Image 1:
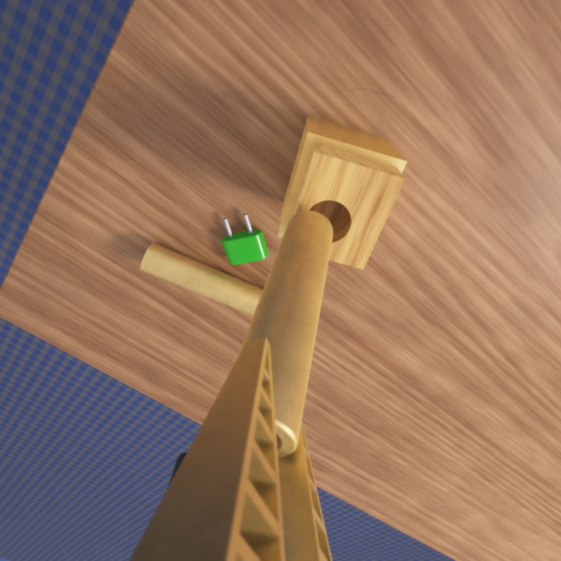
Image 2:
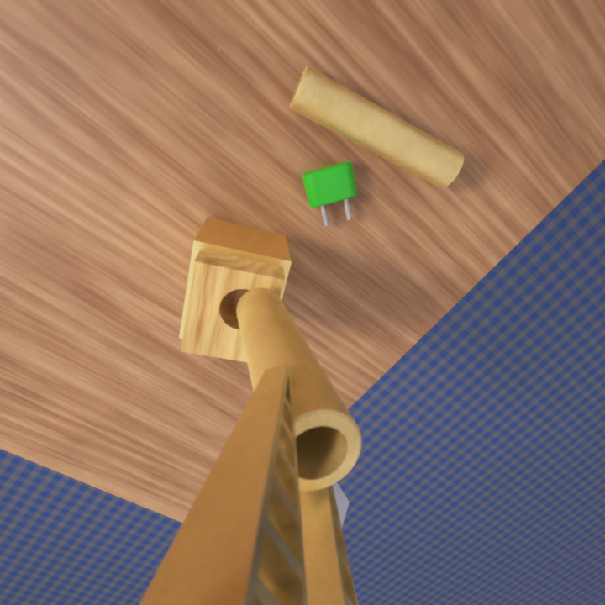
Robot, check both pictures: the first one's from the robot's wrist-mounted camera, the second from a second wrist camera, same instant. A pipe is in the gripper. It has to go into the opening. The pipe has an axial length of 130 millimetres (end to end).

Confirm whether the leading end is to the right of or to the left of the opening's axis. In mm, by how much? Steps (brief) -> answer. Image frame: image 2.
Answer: Leading end at (260, 310), opening at (242, 309)
Gap along the axis ≈ 7.8 mm
Pushed straight in, it lands at (260, 304)
Its miss has a component of 17.3 px to the right
Scale that way ≈ 1.61 px/mm
Offset = 17.3 / 1.61 = 10.7 mm
So: Right, 10.7 mm
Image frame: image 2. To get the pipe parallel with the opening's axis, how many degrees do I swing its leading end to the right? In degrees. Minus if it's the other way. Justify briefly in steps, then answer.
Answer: Leading end at (260, 310)
50 mm back along its center line: (273, 343)
If it were straight, that would be at (260, 354)
The difference has a component of 12.5 px to the right
At about 2.05 px/mm, that's 12.5 / 2.05 = 6.1 mm
Its back end leans asin(6.1 / 50) = 7° that way, so its leading end points to the left
So: 7
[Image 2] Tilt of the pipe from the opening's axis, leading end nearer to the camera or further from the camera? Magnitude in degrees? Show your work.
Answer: If it were straight, the pipe would be seen about 26° from end-on
It's seen about 20° from end-on
Its back end leans 26 - 20 = 6° nearer to the camera, so its leading end points further from the camera
So: Further, 6°
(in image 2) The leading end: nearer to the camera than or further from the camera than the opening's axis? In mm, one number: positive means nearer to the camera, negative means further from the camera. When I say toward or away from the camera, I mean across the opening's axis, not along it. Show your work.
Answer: Image 2: leading end at (260, 310), opening at (242, 309)
Image 1: leading end at (309, 231), opening at (327, 222)
Let g be the gap along the axis, d the offset away from image 2's camera, and s the offset to the right in image 2
s ≈ 10.8 mm
In image 2 it looks -0.8 mm out along the axis: 0.43 g + 0.9 d - 0.05 s = -0.8
In image 1 it looks 4.1 mm out along the axis: 0.4 g - 0.88 d - 0.25 s = 4.1
Solving: g = 8.0 mm, d = -4.1 mm
So: 4.1
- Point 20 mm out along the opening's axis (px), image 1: (329, 236)
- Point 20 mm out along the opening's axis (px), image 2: (241, 324)
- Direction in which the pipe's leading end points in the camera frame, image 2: [-0.23, -0.30, 0.92]
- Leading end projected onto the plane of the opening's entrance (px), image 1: (309, 226)
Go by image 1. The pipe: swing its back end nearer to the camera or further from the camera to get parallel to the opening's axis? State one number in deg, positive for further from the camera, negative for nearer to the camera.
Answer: -6
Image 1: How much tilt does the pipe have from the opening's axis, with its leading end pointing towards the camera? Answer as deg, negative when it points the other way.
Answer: 6
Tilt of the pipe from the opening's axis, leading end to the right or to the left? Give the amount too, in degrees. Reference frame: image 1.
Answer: Right, 8°
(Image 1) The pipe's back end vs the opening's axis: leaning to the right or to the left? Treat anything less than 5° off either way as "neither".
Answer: Left
